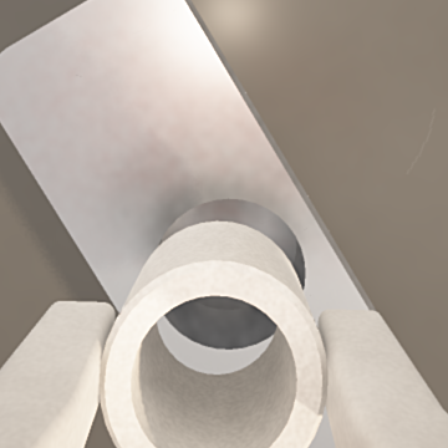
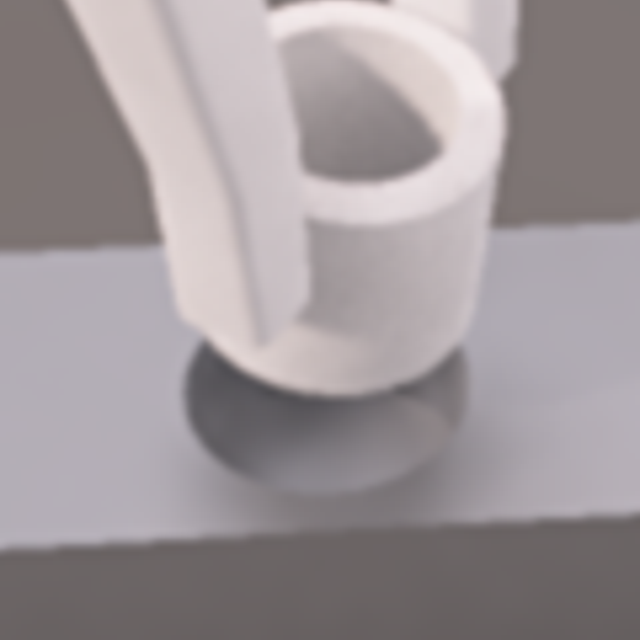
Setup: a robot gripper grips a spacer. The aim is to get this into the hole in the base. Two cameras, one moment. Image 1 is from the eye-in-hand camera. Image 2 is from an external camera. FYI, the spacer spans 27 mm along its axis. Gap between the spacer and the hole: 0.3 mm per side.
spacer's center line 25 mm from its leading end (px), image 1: (214, 374)
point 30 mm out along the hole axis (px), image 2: (312, 182)
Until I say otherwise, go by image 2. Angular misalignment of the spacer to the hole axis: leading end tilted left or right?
left
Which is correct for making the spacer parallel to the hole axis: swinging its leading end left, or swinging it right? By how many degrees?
right, 7°
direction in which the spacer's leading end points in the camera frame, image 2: [-0.14, 0.64, 0.75]
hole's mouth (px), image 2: (327, 385)
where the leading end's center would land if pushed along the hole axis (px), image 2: (337, 374)
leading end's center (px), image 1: (217, 309)
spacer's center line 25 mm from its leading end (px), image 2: (350, 117)
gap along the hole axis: 14.2 mm
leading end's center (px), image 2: (330, 281)
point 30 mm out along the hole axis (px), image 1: (228, 362)
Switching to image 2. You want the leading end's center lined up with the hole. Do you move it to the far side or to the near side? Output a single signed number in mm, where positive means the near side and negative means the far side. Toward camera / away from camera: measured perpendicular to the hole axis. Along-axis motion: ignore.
1.6
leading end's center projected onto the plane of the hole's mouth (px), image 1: (219, 273)
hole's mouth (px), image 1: (229, 274)
